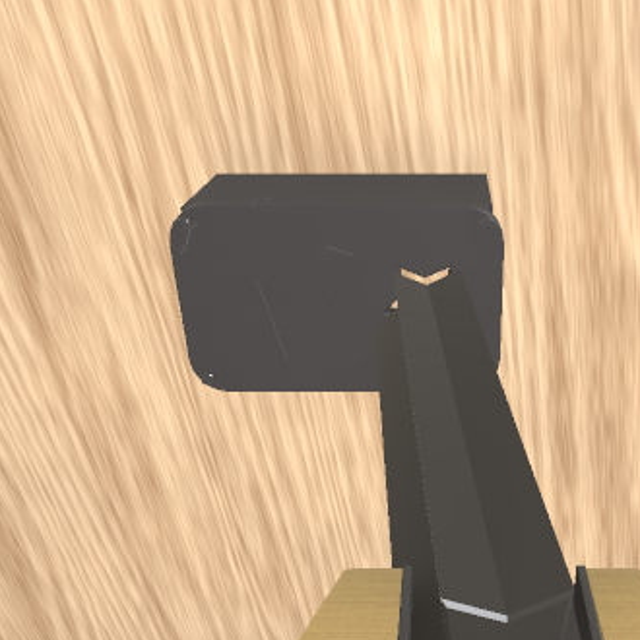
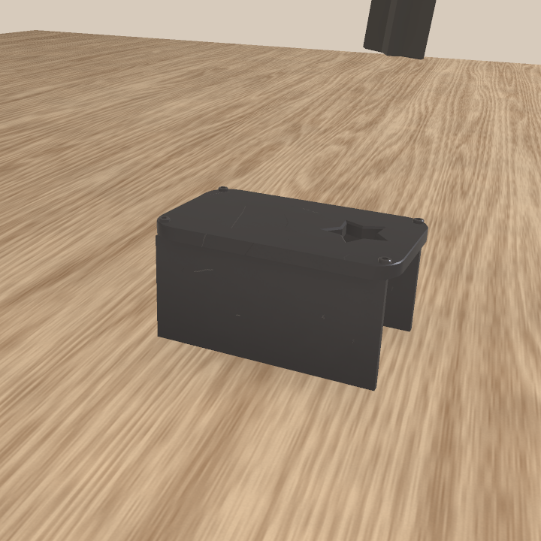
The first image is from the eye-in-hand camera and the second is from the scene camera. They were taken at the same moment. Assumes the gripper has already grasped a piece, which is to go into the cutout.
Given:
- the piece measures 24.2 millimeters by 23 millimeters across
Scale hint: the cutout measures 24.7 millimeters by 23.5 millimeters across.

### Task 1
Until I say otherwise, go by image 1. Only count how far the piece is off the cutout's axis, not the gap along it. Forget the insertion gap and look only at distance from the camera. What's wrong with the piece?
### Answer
Too close to the camera.
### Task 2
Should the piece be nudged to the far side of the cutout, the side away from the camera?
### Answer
Yes
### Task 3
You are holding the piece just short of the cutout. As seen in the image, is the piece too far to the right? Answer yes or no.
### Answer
Yes
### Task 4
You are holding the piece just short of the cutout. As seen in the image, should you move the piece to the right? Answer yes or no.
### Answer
No
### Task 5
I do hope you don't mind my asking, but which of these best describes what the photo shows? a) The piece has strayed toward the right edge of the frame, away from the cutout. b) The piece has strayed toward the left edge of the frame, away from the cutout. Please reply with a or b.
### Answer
a
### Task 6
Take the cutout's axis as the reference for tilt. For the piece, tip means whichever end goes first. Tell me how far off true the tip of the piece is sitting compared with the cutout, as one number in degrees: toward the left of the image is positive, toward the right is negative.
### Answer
6.1°
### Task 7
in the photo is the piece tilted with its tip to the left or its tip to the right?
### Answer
left
